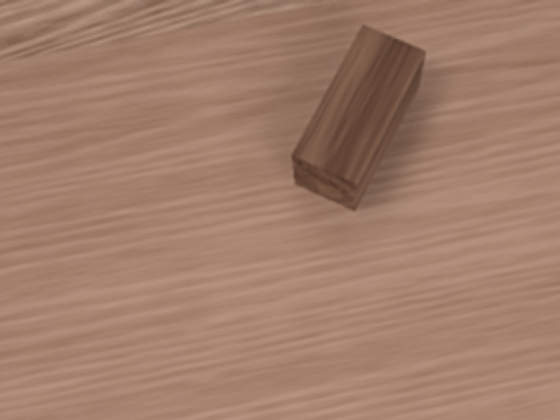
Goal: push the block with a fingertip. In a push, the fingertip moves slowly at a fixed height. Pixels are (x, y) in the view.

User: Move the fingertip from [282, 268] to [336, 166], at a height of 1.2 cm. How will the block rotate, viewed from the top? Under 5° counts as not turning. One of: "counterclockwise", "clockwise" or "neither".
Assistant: neither
